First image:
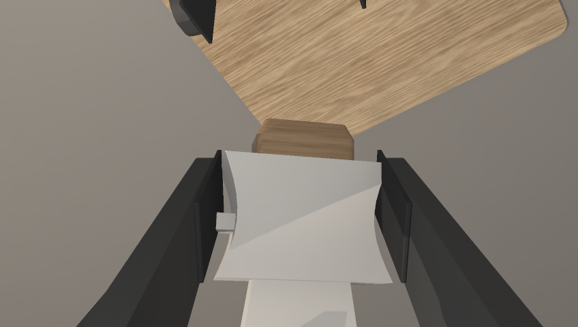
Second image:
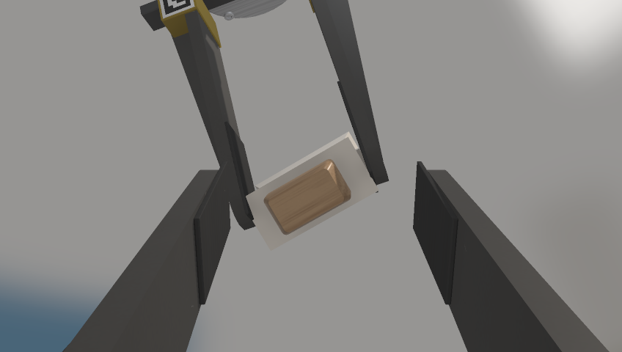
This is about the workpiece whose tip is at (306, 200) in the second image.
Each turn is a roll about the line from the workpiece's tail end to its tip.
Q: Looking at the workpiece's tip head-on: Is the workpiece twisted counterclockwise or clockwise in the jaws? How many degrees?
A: 11° counterclockwise
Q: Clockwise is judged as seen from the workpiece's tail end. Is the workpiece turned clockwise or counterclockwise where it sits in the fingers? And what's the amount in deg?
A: 11° clockwise
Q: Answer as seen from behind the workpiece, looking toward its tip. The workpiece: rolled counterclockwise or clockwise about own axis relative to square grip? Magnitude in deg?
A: 11° clockwise
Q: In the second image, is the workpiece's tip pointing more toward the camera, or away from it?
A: toward
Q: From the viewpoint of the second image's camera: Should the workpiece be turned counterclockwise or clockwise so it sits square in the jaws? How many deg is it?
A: 11° clockwise
